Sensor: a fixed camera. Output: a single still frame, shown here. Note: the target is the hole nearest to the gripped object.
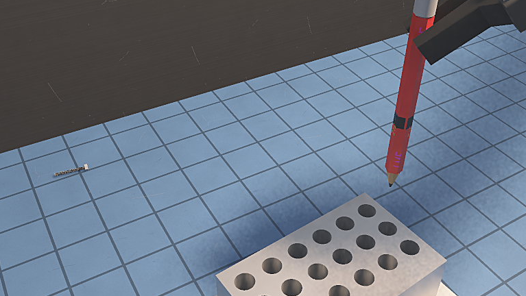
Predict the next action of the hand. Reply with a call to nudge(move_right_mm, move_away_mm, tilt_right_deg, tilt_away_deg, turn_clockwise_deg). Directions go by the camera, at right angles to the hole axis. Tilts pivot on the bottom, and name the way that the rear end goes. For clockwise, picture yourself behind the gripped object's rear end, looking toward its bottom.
nudge(3.5, 1.2, 0, 0, 0)
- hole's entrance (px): (387,228)
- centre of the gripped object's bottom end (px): (390,186)
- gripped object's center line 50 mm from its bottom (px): (402,121)
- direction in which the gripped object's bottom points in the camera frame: [-0.03, 0.78, 0.62]
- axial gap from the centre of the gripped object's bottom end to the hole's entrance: 37.8 mm
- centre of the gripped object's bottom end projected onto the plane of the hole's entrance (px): (382,228)
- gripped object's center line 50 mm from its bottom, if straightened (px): (402,121)
